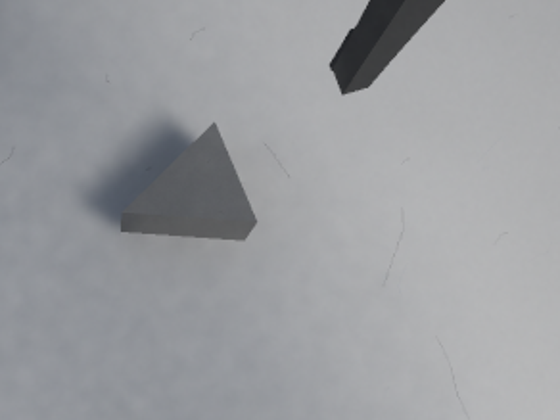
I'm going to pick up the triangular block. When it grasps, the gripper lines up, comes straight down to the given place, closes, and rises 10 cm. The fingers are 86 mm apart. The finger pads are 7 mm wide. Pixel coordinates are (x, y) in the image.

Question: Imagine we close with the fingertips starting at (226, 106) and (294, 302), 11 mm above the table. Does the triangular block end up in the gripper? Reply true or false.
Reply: false
